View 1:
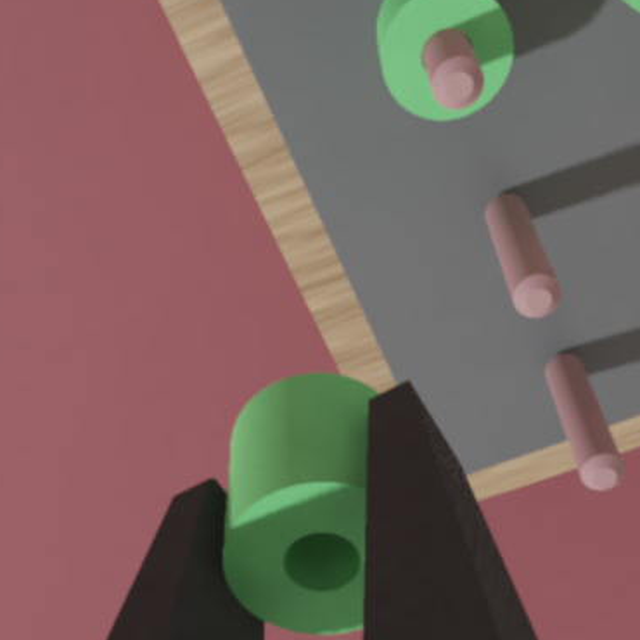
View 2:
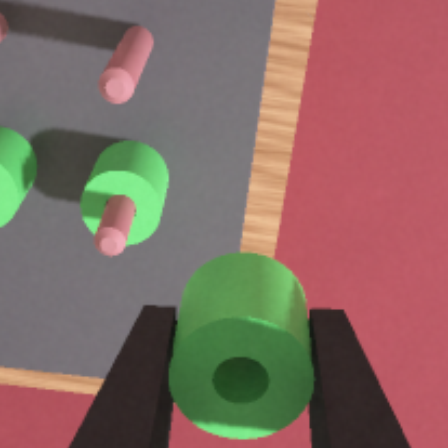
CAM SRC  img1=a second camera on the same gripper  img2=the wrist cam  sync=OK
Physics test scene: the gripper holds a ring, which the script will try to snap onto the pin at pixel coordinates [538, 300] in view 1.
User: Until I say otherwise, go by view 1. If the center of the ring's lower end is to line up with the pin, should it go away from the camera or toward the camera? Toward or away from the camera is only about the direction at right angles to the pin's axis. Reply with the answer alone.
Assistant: away
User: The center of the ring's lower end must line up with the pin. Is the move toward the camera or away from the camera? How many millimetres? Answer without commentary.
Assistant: 10 mm away
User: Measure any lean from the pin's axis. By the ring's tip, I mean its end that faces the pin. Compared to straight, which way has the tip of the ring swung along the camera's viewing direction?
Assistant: Toward the camera
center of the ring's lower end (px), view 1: (317, 445)
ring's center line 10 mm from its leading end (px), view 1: (319, 504)
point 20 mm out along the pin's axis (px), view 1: (565, 369)
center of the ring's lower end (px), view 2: (243, 308)
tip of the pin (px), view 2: (114, 88)
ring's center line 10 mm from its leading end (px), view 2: (242, 344)
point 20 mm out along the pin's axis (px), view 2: (96, 125)
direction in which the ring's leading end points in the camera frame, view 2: [0.09, -0.50, 0.86]
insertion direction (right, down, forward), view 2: [0.08, -0.54, 0.84]
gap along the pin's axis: 44 mm
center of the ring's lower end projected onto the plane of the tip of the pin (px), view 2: (245, 185)
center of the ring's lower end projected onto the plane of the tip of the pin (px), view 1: (320, 275)
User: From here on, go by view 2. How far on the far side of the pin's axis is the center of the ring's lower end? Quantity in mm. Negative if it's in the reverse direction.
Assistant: +12
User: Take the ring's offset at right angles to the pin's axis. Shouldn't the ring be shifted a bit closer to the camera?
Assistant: Yes
